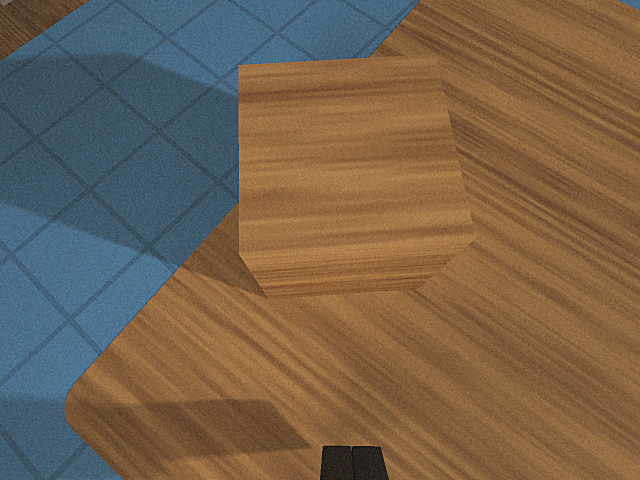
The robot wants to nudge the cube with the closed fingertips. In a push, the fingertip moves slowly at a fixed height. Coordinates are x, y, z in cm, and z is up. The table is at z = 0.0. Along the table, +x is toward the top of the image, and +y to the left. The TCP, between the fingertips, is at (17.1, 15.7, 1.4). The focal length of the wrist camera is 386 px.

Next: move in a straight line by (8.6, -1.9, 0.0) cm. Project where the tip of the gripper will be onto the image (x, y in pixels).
(394, 202)

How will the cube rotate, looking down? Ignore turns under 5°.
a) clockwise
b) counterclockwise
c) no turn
b

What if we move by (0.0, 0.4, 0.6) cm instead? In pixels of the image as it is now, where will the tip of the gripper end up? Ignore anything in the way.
(337, 466)

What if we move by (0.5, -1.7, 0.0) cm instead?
(407, 444)

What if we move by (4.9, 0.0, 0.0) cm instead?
(347, 301)
